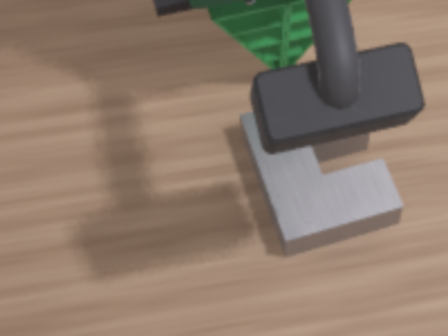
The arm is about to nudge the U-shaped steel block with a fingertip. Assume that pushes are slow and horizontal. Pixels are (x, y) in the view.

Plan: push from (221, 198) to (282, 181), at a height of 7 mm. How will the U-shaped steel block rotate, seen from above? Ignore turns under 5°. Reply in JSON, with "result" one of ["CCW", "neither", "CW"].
{"result": "neither"}
